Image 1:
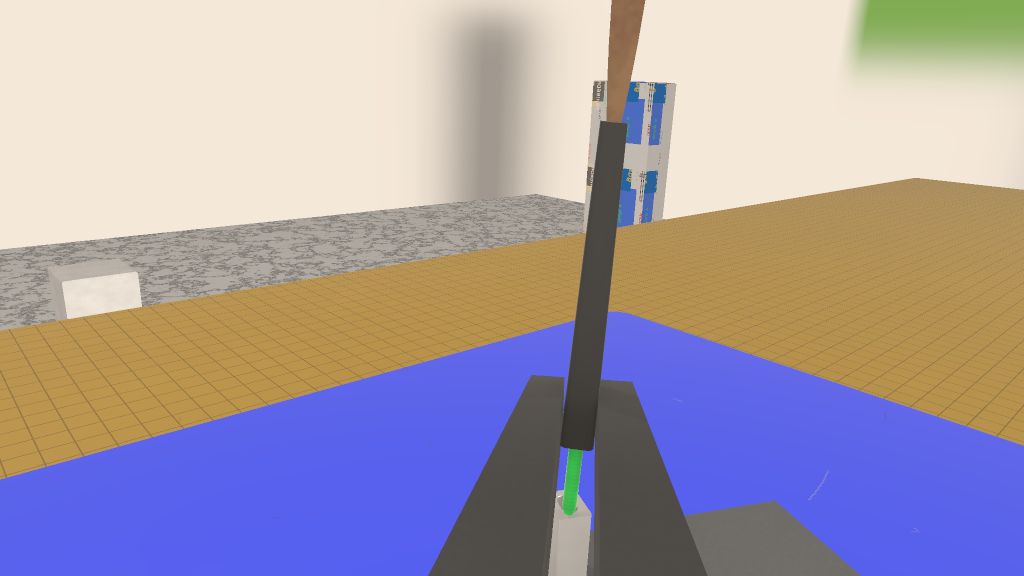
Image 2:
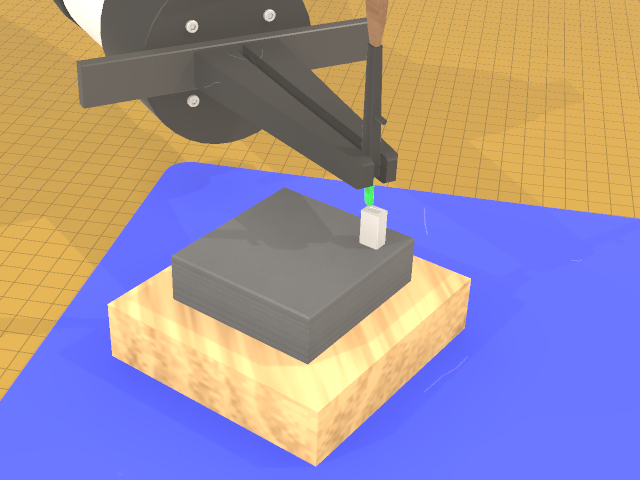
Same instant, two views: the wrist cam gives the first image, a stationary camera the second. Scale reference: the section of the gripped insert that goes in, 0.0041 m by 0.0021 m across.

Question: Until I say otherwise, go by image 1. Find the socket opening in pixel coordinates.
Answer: [567, 503]

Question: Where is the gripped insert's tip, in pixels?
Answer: [568, 509]

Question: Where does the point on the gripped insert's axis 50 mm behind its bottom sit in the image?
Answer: [606, 182]

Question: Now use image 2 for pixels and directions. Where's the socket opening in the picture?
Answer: [374, 210]

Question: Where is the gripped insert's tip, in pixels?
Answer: [368, 203]

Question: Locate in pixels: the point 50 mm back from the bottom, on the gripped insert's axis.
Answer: [374, 68]

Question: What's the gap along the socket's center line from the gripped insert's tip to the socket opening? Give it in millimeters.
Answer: 1.1 mm

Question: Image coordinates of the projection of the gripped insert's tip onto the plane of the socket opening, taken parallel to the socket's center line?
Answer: [368, 206]

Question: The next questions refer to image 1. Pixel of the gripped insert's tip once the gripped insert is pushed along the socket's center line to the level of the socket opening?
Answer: [568, 515]

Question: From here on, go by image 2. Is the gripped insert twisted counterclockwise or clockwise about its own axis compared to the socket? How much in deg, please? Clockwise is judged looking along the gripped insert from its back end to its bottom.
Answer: clockwise, 24 degrees

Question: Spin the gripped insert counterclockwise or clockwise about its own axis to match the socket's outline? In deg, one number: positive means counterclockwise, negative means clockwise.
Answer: 24

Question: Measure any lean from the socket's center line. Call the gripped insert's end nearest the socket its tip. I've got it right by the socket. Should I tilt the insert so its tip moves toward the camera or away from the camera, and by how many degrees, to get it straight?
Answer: Tip toward the camera, 2°

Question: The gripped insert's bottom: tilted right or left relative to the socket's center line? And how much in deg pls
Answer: right, 1 degree

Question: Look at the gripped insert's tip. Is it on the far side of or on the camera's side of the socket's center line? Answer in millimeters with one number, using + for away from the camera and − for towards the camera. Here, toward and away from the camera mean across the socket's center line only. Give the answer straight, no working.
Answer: 2.5

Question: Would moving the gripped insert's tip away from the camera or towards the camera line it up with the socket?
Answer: towards

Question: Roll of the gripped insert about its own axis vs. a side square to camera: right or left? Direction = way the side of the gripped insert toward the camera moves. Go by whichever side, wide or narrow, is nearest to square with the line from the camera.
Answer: right

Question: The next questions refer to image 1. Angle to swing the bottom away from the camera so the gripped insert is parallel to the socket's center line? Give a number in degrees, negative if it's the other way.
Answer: 1
